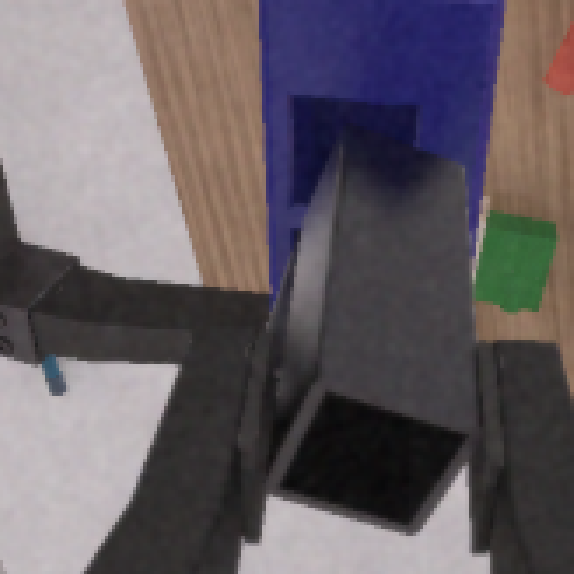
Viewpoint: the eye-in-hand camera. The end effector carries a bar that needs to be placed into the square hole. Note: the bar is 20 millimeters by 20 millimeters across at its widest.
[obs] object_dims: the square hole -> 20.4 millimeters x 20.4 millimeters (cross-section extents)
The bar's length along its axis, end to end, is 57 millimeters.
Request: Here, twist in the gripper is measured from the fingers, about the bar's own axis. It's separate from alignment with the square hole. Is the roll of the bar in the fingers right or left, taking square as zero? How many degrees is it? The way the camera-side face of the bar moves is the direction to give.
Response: 20° right
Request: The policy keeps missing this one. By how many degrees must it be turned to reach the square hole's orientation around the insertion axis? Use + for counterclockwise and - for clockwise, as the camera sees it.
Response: 20°
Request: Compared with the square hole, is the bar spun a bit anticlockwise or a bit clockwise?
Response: clockwise
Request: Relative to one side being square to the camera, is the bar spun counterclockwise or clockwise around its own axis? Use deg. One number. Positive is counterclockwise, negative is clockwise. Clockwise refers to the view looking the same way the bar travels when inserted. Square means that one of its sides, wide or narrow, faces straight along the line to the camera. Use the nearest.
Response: -20
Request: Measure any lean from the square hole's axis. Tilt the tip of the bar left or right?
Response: Right
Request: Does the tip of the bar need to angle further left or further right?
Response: Further right
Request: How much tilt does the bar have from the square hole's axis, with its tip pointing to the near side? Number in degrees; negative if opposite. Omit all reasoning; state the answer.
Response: -1
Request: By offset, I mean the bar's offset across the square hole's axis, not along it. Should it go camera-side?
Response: No.
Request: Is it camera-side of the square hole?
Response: Yes.
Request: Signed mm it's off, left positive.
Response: -6.1 mm
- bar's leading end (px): (382, 197)
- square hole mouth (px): (352, 160)
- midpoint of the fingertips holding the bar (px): (373, 383)
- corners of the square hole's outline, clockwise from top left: (291, 98), (417, 108), (410, 217), (294, 207)
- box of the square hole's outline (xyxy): [291, 98, 417, 217]
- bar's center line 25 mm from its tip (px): (377, 294)
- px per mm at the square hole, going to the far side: 5.3
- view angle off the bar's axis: 31°
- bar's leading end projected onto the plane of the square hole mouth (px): (392, 152)
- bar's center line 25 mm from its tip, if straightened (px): (360, 293)
